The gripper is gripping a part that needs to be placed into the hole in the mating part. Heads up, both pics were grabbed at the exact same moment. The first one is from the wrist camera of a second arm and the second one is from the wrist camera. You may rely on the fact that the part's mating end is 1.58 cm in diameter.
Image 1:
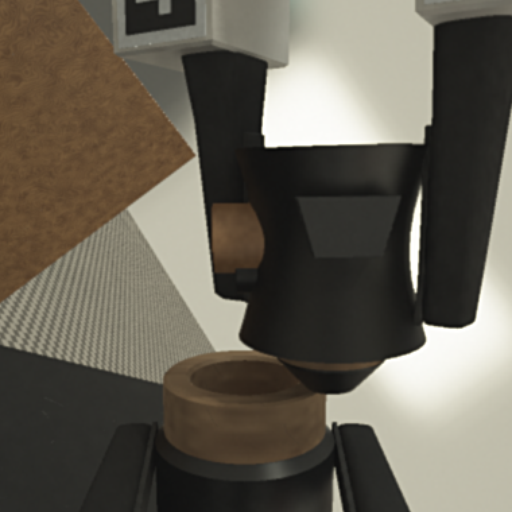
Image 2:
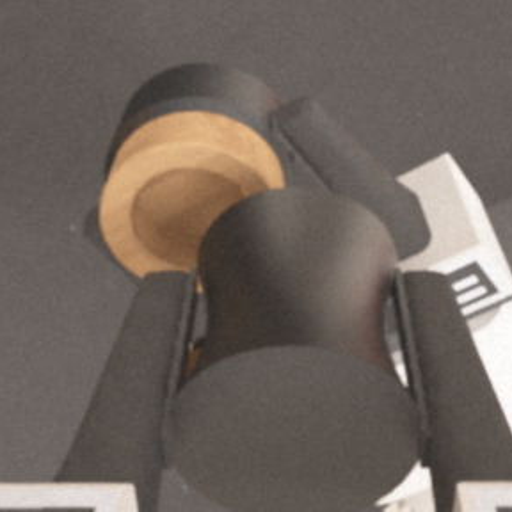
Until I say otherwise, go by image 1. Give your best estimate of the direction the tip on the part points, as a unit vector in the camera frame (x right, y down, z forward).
[0.02, 0.98, 0.19]
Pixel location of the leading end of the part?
(330, 385)
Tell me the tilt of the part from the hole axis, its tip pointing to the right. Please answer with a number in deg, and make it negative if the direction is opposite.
1.1
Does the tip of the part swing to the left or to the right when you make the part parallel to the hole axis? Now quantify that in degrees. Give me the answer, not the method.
1.1 degrees left
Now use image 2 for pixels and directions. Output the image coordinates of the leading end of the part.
(297, 231)
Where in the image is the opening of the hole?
(191, 222)
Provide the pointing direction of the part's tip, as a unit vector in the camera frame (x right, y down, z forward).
[0.01, -0.46, 0.89]
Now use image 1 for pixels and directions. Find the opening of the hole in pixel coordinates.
(244, 373)
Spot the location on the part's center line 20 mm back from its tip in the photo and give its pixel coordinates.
(331, 248)
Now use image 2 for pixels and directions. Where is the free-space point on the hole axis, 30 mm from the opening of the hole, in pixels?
(157, 394)
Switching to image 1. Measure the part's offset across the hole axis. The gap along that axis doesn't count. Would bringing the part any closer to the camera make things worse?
Yes
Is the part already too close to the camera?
Yes
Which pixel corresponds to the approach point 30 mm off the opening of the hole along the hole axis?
(244, 182)
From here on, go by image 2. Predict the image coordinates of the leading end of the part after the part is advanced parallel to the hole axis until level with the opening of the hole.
(297, 226)
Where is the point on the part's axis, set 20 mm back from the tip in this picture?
(295, 339)
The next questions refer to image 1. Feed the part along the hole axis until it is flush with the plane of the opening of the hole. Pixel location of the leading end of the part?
(330, 393)
